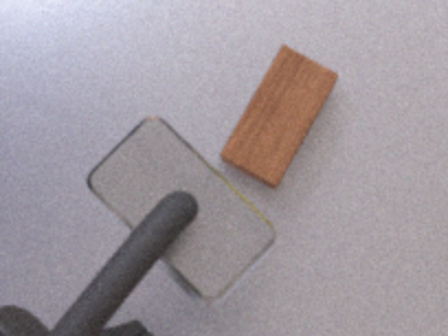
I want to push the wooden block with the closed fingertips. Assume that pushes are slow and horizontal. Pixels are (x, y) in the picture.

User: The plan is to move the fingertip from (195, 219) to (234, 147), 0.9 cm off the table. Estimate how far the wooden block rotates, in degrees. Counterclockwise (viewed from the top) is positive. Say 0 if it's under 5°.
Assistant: -15
